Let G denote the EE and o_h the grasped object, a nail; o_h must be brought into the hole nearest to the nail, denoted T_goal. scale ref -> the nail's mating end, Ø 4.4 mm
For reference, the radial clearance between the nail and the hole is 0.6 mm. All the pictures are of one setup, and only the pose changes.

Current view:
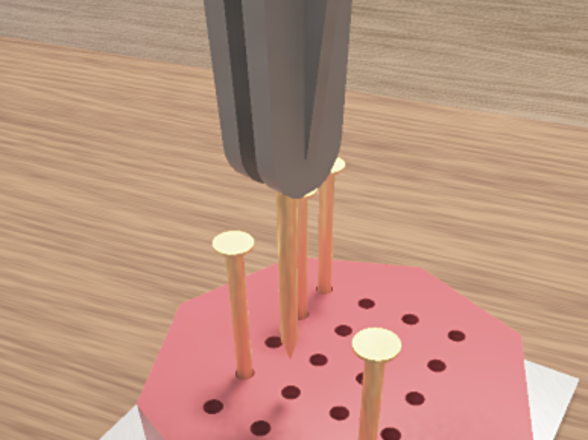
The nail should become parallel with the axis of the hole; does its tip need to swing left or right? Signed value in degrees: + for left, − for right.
0

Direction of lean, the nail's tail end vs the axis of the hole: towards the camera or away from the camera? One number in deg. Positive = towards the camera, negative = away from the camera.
0
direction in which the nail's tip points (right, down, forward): [-0.01, 0.70, 0.71]

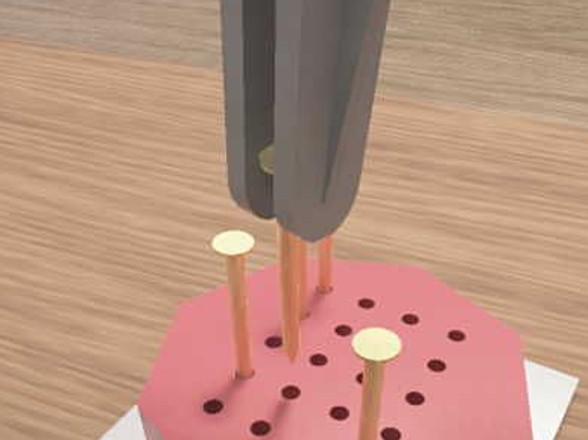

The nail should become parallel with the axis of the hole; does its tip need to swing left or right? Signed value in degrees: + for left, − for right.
0

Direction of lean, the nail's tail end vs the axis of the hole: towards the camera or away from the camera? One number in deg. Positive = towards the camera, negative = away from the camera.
+11
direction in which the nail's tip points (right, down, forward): [-0.01, 0.56, 0.83]

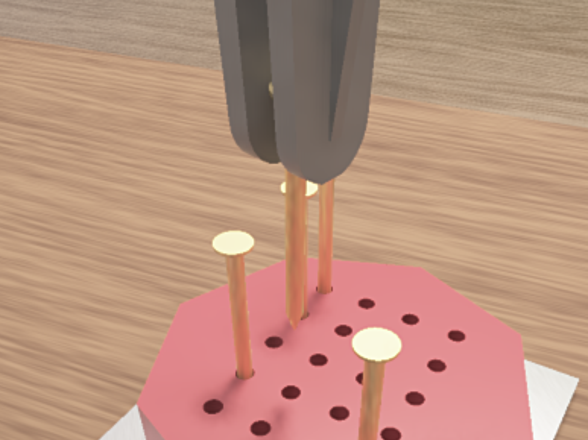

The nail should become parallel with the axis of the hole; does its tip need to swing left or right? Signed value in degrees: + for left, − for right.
-1

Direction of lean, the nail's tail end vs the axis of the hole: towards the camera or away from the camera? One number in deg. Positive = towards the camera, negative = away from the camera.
+10
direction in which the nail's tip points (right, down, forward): [-0.03, 0.58, 0.82]

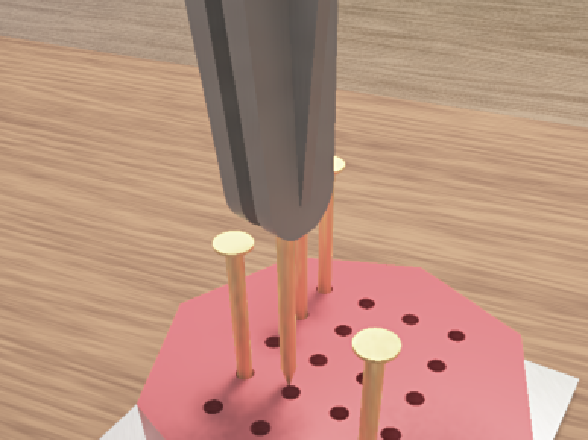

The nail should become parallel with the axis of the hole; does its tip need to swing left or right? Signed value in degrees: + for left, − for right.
0

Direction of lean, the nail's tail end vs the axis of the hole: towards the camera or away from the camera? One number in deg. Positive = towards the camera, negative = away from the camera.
-2
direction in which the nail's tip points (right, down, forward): [-0.01, 0.73, 0.68]

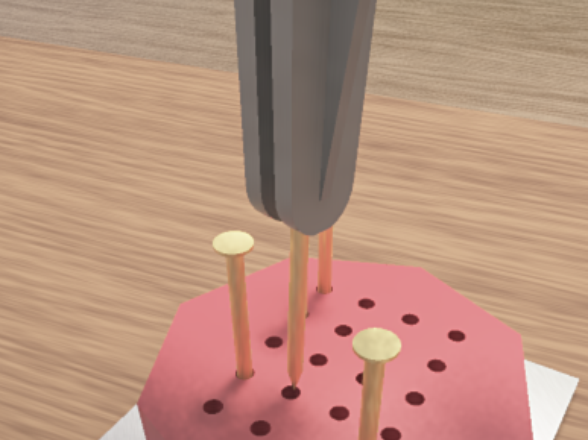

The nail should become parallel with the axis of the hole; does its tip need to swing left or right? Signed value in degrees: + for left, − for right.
-2

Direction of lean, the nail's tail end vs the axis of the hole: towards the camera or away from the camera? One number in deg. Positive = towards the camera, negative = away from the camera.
-5
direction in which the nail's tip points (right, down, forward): [-0.05, 0.76, 0.64]

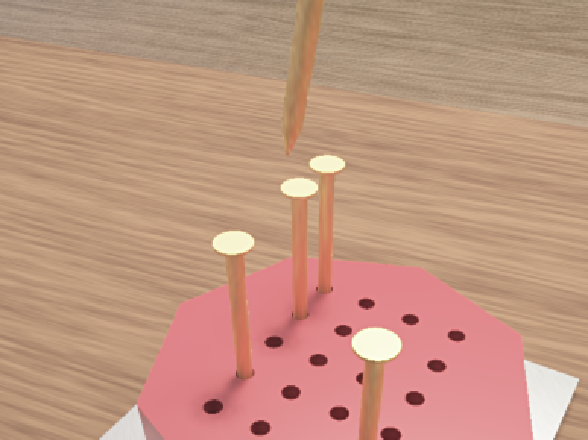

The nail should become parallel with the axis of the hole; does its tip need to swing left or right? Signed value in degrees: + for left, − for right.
-9

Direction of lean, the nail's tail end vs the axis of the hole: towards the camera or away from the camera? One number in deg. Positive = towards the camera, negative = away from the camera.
+8
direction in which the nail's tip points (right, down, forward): [-0.17, 0.59, 0.79]

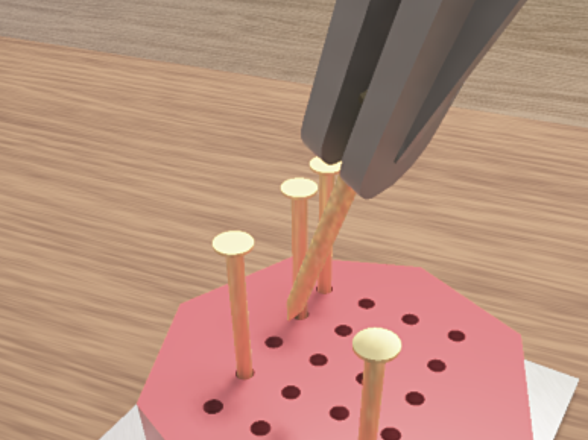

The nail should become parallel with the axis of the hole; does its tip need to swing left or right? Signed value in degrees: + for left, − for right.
-15

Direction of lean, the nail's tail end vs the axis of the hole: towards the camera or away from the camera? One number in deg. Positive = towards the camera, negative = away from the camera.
+16
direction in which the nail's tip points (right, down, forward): [-0.27, 0.47, 0.84]

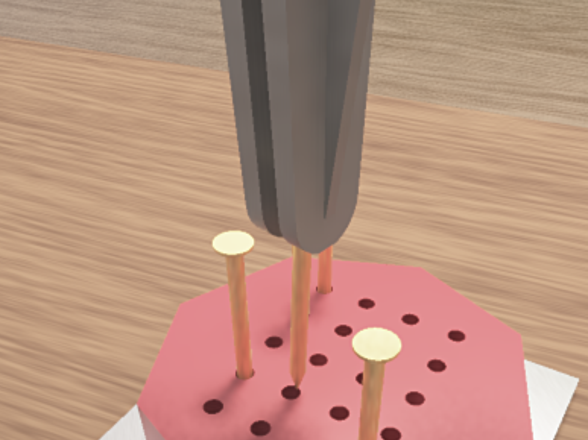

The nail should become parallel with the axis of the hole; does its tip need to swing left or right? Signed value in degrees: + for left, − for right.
-2

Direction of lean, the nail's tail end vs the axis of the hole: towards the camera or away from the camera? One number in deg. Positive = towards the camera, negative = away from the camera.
+2
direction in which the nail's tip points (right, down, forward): [-0.05, 0.68, 0.73]
